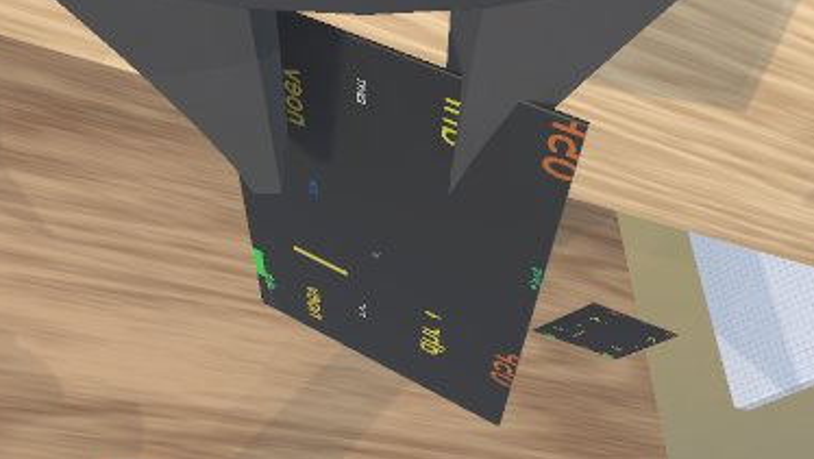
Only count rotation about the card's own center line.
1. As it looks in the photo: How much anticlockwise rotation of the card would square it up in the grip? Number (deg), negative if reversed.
29

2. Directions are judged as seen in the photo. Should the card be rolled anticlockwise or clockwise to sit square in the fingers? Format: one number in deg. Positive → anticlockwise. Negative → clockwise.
29

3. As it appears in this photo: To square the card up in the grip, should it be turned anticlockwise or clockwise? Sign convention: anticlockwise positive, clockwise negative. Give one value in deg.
29
